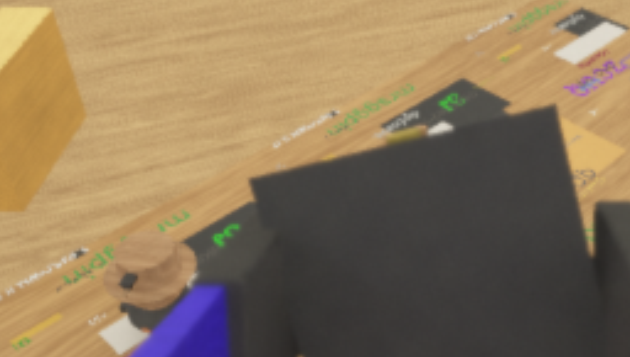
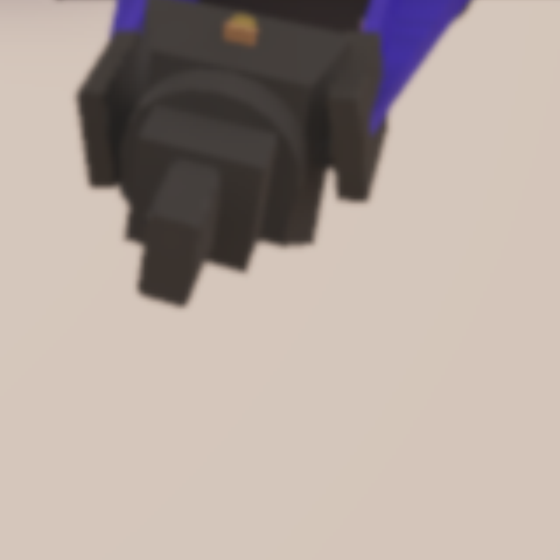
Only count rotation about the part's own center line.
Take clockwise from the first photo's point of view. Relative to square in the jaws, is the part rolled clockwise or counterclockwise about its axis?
counterclockwise
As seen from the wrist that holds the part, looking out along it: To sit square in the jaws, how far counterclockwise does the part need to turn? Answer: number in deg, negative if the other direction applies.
-14
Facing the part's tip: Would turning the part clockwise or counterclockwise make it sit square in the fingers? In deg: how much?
counterclockwise, 14°
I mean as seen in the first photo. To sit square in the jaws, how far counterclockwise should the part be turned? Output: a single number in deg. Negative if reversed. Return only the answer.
-14
